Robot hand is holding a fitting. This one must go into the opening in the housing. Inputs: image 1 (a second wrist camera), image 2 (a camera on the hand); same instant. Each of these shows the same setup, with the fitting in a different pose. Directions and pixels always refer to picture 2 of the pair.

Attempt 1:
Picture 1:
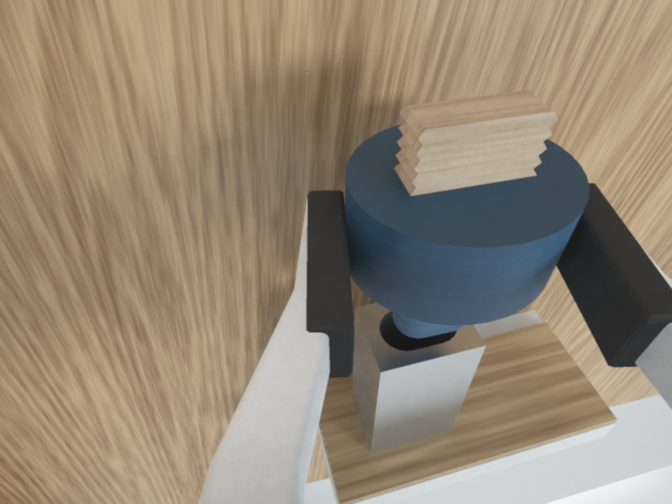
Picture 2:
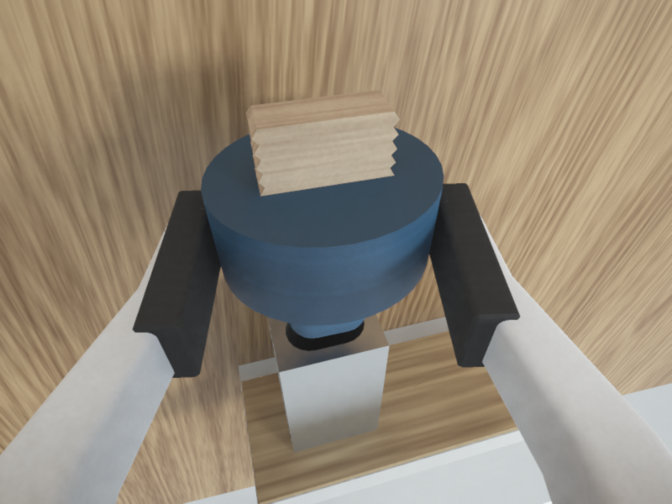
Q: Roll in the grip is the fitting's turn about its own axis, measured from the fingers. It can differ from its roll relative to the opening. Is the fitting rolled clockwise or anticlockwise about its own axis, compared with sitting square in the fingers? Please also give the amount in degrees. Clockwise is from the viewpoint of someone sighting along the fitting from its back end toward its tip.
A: anticlockwise, 12 degrees

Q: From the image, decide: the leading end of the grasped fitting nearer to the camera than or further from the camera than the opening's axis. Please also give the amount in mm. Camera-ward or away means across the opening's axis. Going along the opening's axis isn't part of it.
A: nearer, 5.0 mm
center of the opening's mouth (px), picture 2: (325, 325)
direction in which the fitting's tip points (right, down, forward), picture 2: [0.00, 0.70, 0.71]
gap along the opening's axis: 10.7 mm

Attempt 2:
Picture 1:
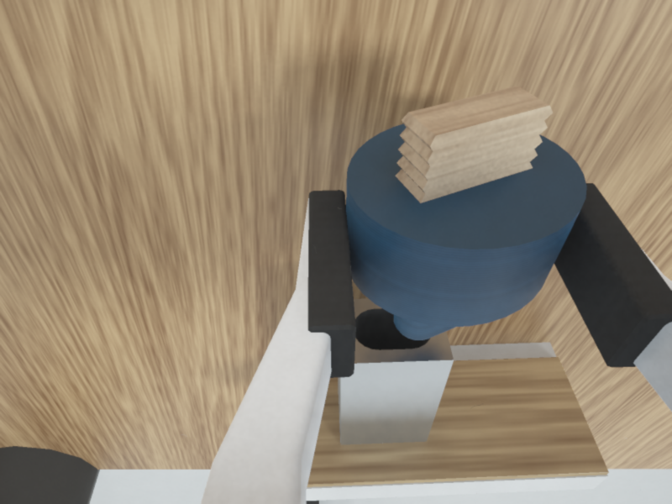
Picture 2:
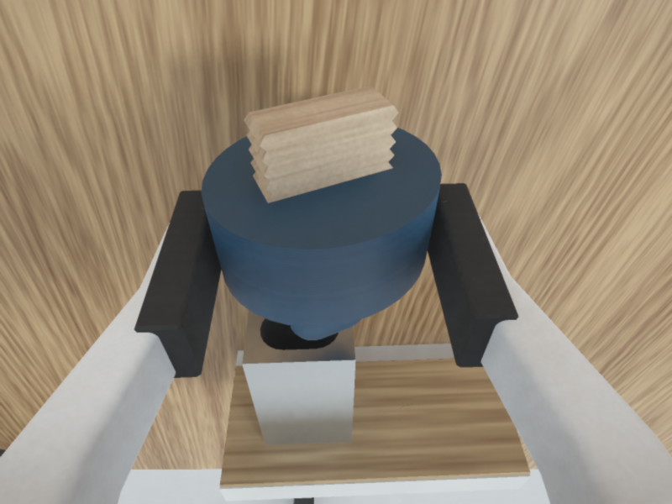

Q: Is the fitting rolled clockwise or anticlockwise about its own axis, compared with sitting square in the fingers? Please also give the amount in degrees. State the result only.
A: anticlockwise, 23 degrees

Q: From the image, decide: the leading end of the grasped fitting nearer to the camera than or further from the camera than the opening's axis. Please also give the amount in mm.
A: nearer, 5.8 mm
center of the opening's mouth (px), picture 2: (299, 328)
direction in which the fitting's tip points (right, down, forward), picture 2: [0.00, 0.70, 0.71]
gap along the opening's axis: 11.9 mm

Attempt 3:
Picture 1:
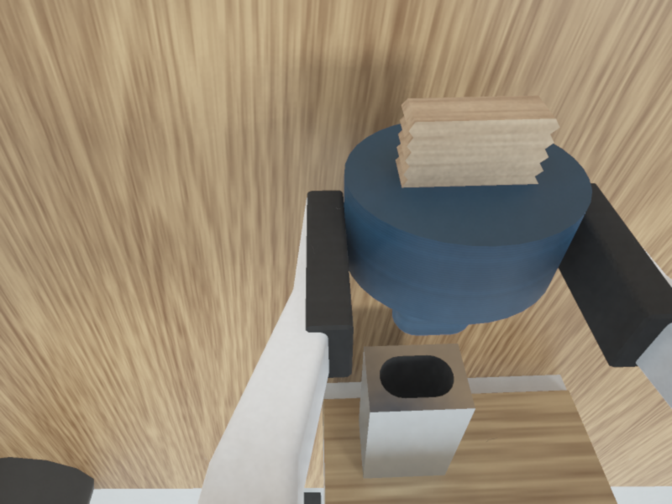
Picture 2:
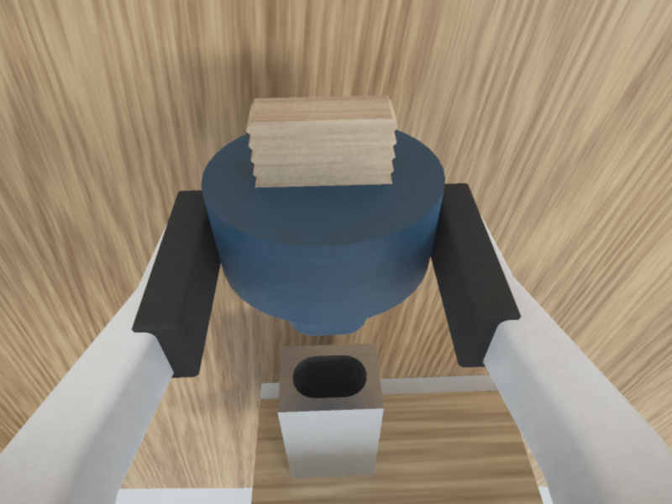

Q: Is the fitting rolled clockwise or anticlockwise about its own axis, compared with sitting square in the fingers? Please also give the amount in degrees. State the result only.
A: 0 degrees

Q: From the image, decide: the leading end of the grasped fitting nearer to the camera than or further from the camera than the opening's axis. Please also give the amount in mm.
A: 0.0 mm
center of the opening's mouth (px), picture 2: (329, 375)
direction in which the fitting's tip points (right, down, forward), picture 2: [0.01, 0.71, 0.71]
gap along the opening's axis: 28.8 mm

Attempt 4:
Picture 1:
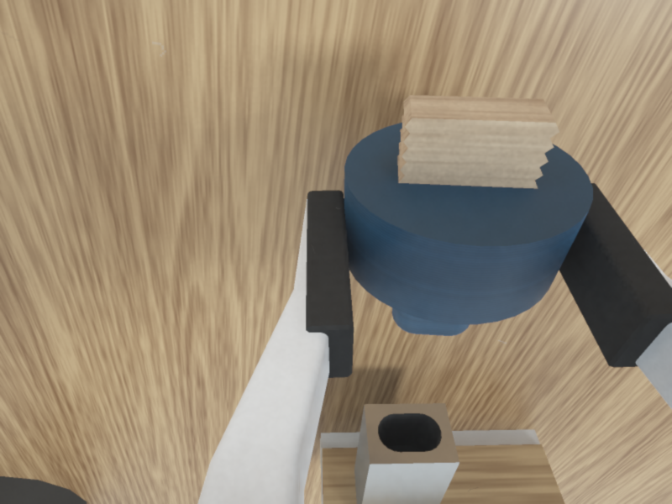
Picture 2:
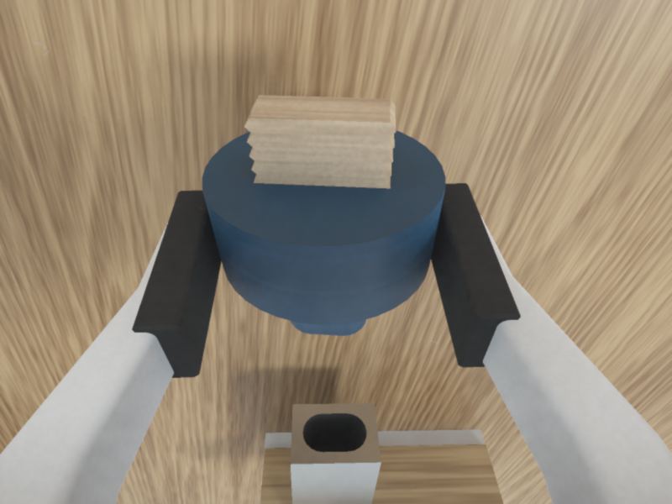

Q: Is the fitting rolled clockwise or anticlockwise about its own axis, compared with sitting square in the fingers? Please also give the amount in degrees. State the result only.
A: clockwise, 6 degrees

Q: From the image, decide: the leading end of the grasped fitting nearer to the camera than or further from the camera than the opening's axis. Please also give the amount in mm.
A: nearer, 2.5 mm
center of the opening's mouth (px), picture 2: (334, 432)
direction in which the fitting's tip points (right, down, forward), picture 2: [0.01, 0.71, 0.71]
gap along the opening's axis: 61.8 mm
